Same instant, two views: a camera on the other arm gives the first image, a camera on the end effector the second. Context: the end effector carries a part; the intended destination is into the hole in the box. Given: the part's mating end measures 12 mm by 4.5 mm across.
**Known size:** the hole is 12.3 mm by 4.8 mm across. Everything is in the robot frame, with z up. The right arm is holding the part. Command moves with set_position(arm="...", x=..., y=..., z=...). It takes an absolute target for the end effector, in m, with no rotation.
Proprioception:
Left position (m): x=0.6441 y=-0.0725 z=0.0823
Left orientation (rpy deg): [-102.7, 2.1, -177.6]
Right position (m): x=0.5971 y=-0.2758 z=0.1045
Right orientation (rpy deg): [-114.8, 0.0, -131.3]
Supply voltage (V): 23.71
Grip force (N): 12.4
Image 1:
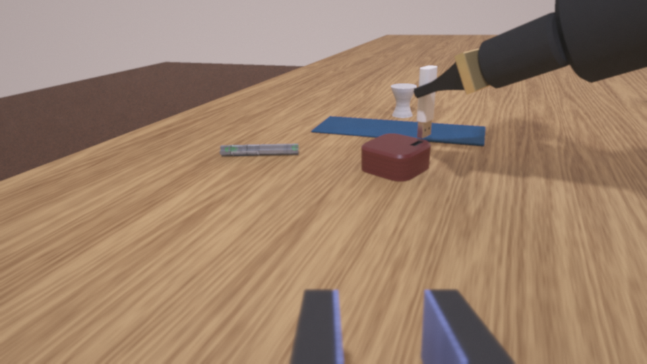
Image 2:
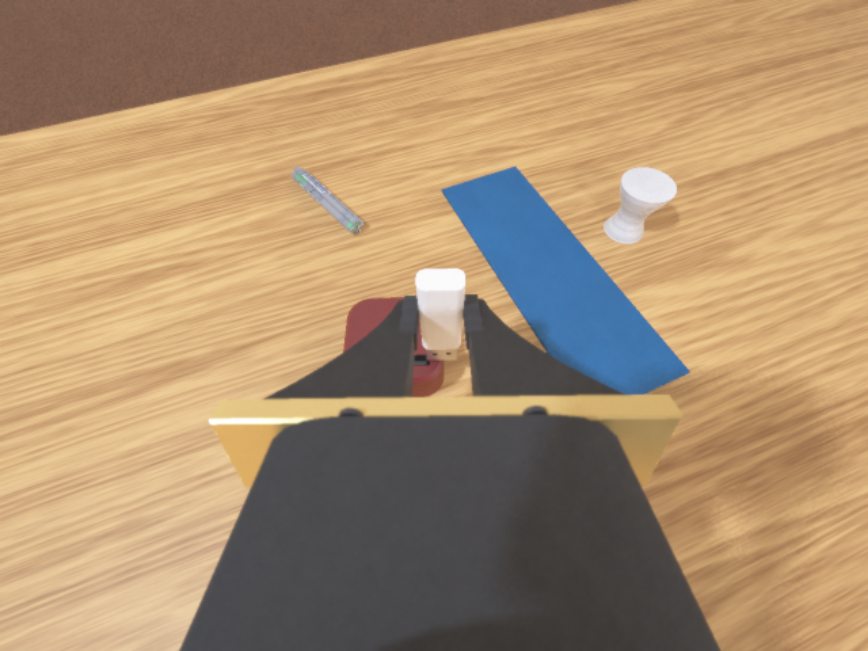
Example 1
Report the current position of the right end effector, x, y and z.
x=0.5971 y=-0.2758 z=0.1045
